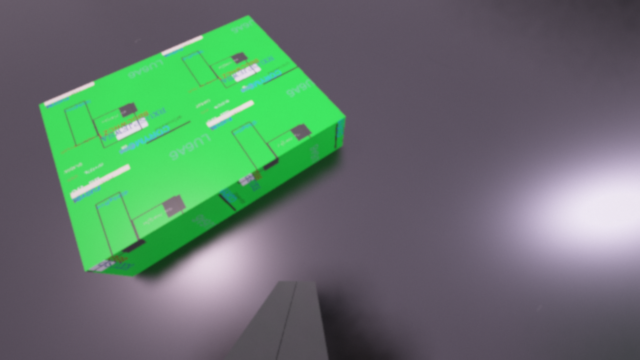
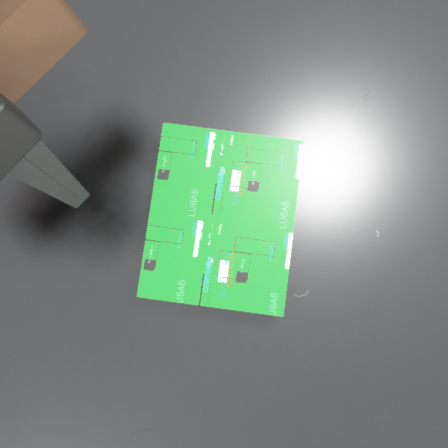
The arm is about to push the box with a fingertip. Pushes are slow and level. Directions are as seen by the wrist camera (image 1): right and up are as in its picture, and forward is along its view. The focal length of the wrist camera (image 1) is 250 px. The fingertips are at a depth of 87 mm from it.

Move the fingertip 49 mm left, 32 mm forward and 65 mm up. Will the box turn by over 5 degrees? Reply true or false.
false
